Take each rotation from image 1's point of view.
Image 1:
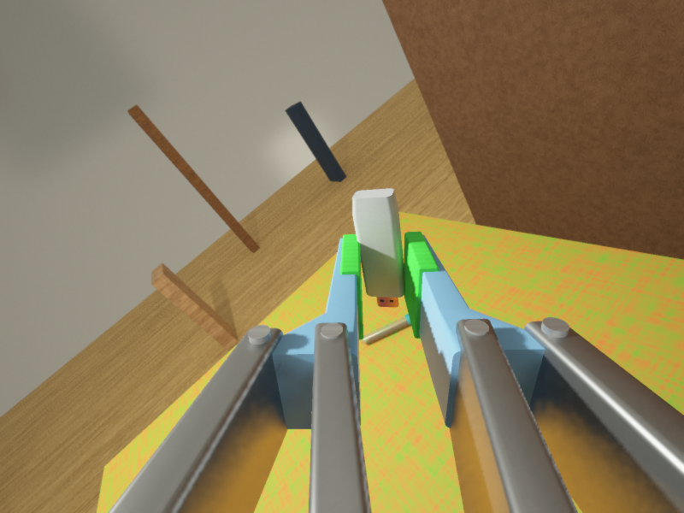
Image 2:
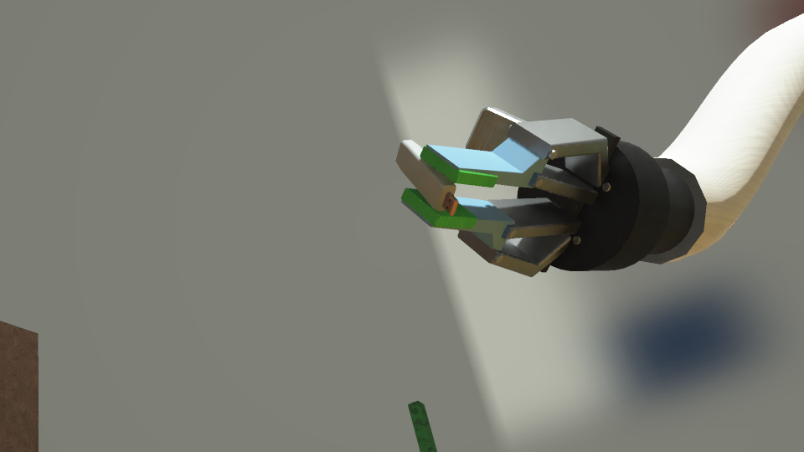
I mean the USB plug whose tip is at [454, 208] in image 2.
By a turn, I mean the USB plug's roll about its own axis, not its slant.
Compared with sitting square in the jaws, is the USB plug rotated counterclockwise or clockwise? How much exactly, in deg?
clockwise, 15 degrees
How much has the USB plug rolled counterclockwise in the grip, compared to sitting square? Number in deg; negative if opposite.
-15
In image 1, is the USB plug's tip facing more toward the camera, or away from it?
away
